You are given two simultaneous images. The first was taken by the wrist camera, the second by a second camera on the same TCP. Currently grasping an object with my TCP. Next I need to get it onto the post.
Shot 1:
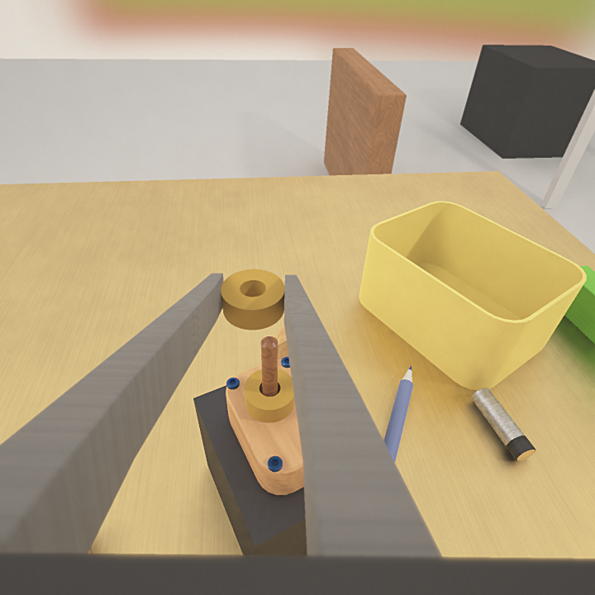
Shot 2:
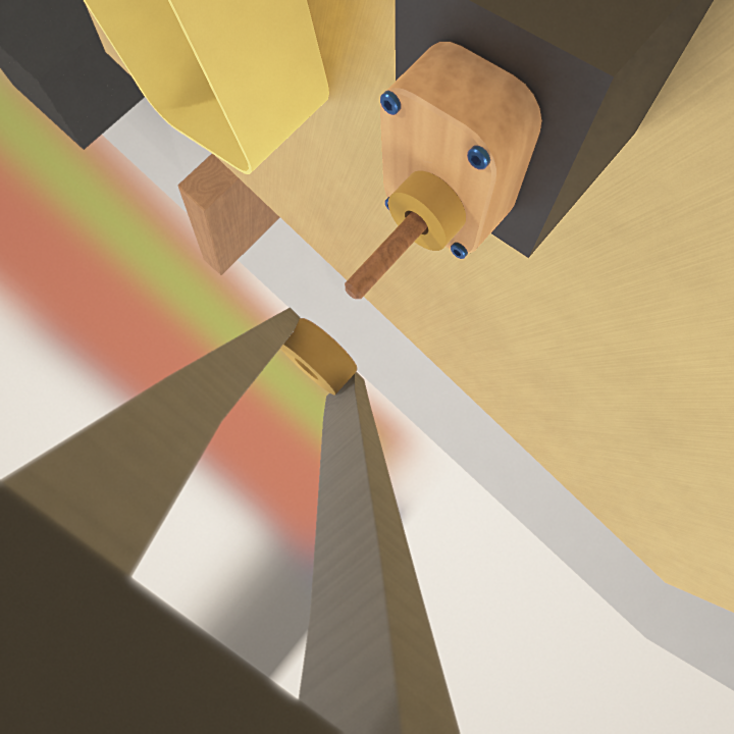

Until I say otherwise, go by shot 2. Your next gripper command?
Shift the object 6 mm left and 2 mm closer to the camera. Then guide it straight on.
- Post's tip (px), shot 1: (269, 340)
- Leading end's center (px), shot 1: (253, 308)
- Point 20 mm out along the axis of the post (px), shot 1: (268, 302)
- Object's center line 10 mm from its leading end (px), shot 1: (252, 288)
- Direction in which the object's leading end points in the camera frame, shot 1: [-0.03, 0.75, 0.66]
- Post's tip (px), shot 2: (350, 293)
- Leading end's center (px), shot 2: (329, 344)
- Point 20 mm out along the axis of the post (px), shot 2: (305, 342)
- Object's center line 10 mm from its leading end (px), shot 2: (306, 368)
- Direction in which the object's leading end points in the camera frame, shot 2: [0.65, -0.73, 0.19]
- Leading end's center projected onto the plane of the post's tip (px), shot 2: (362, 308)
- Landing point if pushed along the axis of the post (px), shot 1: (255, 336)
